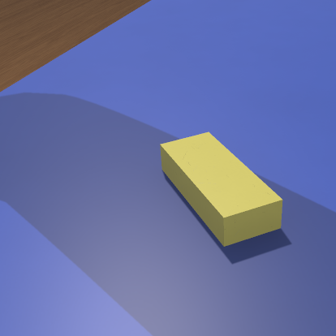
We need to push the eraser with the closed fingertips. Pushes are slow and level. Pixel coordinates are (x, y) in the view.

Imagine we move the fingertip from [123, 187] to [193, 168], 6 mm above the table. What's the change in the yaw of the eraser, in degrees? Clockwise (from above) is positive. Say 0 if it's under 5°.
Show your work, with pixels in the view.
In the view, it goes mostly right.
The center of mass is at [215, 182].
The push's line passes above the center of mass.
Pushing right, above the center of mass, turns it clockwise.
Answer: 21
